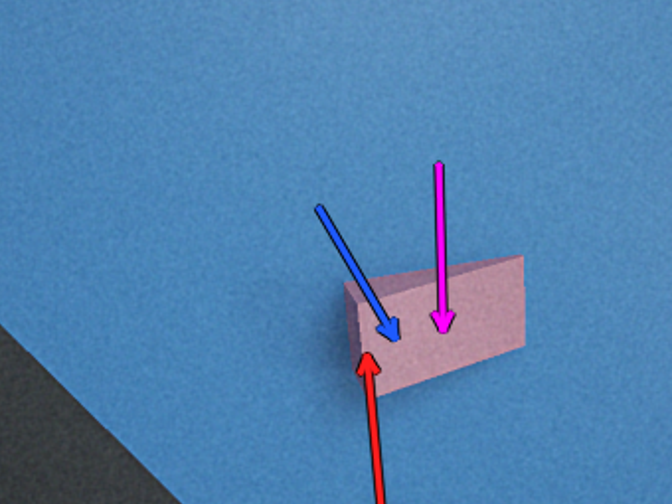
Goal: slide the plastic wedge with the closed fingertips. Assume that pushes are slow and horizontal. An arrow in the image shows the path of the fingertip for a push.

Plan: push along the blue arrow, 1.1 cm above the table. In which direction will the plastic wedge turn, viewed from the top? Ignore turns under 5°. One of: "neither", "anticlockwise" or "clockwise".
anticlockwise
